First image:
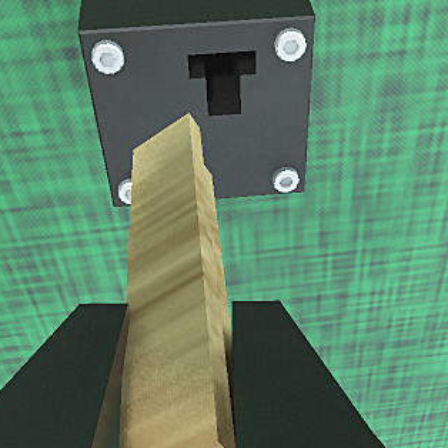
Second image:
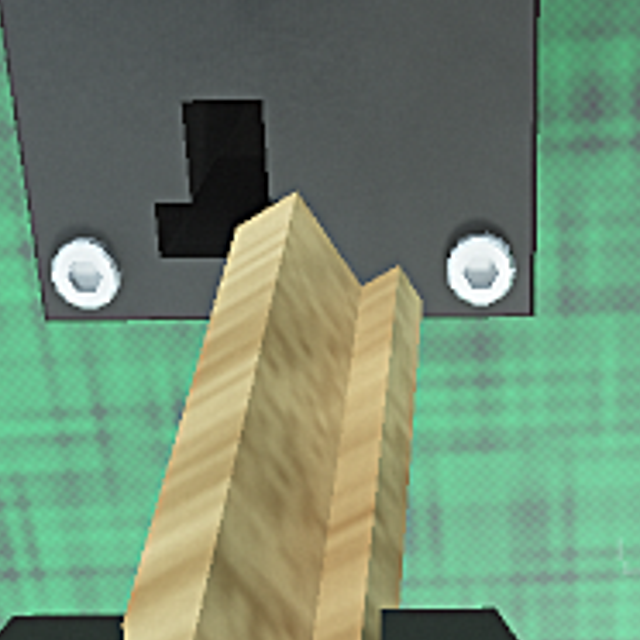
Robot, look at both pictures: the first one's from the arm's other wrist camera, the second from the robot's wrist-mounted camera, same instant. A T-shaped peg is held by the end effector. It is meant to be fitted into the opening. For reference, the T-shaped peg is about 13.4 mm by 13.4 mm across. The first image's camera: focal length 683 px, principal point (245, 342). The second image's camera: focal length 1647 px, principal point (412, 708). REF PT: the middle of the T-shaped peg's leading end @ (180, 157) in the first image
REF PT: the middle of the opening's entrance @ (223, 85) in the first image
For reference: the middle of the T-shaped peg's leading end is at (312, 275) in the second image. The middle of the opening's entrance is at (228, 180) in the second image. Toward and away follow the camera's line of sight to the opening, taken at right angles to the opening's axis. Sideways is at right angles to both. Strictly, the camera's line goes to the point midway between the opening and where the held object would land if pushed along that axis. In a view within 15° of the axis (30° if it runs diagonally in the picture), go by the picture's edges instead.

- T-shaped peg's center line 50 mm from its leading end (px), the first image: (190, 316)
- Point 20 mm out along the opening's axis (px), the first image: (231, 133)
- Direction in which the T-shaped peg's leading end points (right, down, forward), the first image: [-0.10, -0.67, 0.74]
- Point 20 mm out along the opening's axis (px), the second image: (196, 240)
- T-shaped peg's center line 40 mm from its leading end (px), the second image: (261, 541)
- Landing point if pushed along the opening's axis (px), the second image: (340, 186)
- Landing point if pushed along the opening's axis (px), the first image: (175, 85)

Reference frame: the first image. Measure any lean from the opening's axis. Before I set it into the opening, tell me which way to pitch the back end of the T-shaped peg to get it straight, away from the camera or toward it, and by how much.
Away from the camera by 7.3°

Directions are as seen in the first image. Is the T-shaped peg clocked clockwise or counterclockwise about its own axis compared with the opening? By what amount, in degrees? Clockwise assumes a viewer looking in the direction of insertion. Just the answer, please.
Counterclockwise, 30.2°

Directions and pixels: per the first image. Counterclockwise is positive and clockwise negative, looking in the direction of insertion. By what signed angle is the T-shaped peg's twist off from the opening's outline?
+30.2°

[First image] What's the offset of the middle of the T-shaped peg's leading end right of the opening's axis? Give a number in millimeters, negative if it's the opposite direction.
-11

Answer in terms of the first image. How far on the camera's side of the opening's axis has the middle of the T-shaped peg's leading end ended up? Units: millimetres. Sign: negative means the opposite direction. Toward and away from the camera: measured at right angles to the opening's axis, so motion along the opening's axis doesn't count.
+1
